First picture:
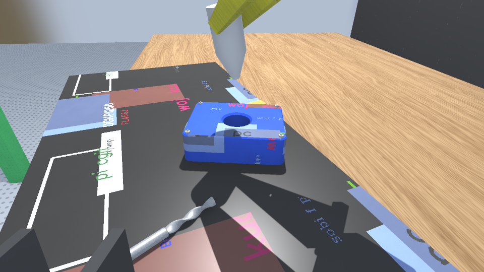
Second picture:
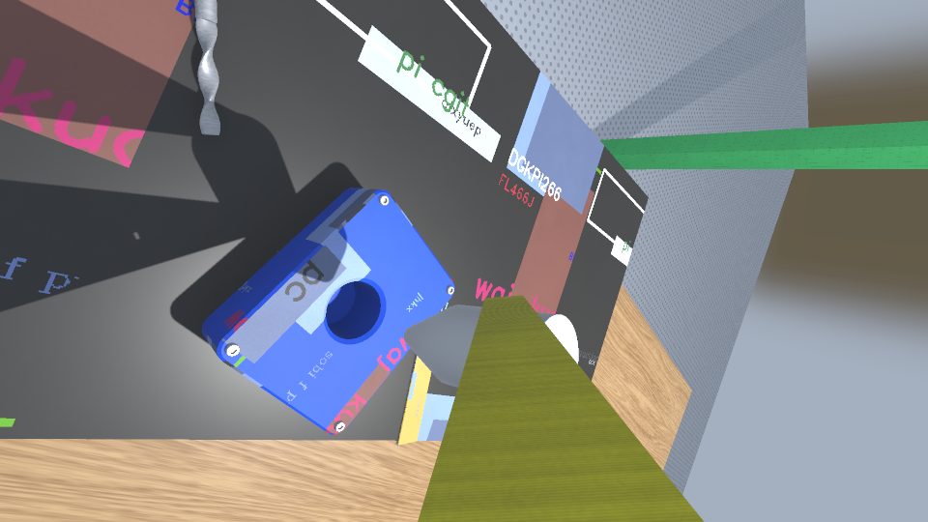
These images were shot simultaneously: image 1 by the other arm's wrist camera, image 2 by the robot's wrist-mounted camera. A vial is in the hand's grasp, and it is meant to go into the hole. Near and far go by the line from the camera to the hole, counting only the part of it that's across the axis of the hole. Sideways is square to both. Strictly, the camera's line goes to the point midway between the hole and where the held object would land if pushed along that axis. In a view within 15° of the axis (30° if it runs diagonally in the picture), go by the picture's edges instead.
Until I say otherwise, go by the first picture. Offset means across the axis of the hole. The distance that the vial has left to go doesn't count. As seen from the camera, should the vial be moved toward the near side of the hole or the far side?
far
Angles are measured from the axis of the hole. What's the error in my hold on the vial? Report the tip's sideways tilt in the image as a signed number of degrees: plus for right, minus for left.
10°
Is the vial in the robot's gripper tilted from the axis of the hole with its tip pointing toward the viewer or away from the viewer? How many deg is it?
Away, 2 deg
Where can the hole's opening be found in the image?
(236,119)
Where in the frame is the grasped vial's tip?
(235,78)
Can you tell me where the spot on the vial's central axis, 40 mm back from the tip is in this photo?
(227,34)
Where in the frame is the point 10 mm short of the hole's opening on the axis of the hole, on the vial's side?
(236,110)
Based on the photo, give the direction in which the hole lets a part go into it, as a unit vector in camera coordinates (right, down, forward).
[-0.02, 0.85, 0.52]
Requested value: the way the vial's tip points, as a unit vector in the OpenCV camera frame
[0.16, 0.82, 0.55]
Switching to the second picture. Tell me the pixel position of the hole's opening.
(356,311)
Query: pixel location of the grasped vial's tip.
(410,335)
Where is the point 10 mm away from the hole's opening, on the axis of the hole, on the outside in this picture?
(367,316)
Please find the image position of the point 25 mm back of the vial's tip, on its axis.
(457,344)
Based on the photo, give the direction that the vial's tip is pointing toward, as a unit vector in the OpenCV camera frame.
[-0.74, 0.00, 0.67]
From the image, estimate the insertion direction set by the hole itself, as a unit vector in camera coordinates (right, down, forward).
[-0.67, -0.16, 0.72]
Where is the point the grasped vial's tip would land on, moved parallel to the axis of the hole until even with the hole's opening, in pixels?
(356,307)
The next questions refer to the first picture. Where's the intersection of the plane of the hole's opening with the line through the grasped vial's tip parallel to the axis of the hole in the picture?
(235,120)
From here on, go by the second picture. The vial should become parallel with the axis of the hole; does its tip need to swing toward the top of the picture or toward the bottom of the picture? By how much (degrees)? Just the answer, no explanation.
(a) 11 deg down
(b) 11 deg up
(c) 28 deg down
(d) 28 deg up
b
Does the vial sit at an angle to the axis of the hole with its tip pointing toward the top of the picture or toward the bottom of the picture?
Down
